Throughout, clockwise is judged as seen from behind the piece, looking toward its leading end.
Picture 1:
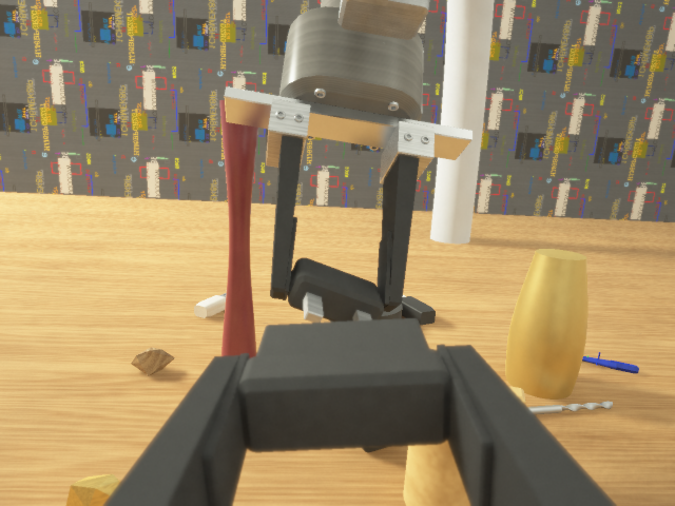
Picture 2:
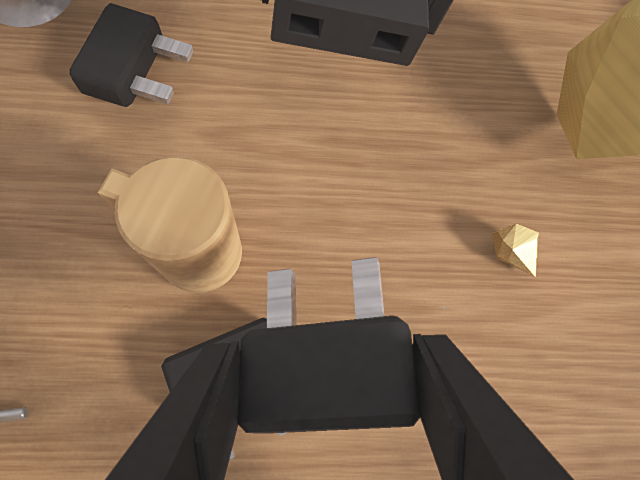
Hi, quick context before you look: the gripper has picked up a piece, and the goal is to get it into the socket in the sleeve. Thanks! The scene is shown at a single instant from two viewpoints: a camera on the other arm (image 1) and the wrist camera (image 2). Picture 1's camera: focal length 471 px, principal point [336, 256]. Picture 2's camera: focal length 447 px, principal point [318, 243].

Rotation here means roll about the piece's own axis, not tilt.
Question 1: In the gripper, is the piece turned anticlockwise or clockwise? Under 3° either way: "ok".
Anticlockwise
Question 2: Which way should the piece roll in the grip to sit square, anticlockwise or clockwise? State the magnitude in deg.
14° clockwise
